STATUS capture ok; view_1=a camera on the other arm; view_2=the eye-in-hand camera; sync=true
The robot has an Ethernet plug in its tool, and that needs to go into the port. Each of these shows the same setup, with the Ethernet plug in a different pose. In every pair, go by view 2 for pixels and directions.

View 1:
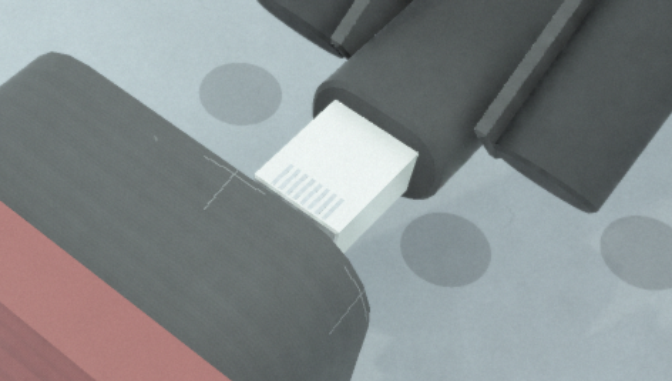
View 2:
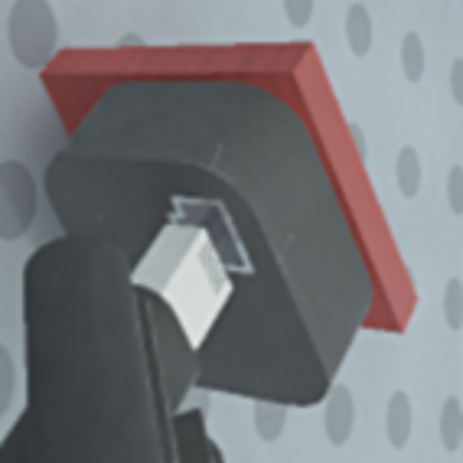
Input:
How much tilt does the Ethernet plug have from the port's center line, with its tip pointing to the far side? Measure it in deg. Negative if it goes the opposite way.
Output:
0
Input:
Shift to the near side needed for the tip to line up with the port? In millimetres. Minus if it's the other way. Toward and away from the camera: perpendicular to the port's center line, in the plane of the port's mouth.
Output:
0.0

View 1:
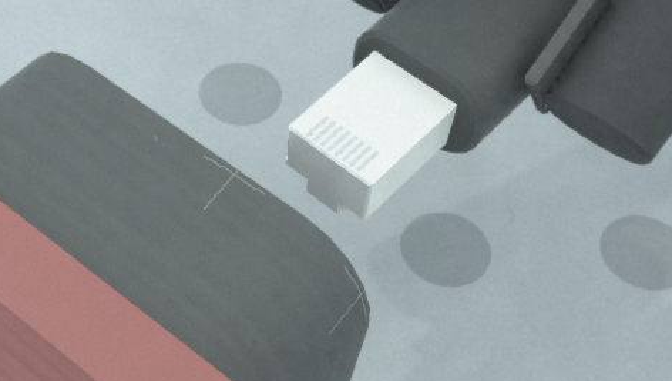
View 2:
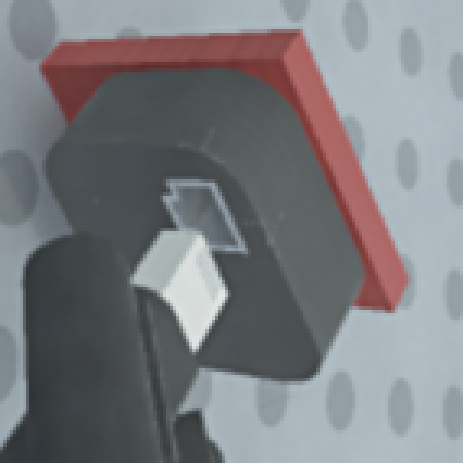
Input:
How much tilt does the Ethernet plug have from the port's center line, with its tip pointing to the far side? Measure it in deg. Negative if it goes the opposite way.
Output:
4
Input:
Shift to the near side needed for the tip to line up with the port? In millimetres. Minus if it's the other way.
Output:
-2.2
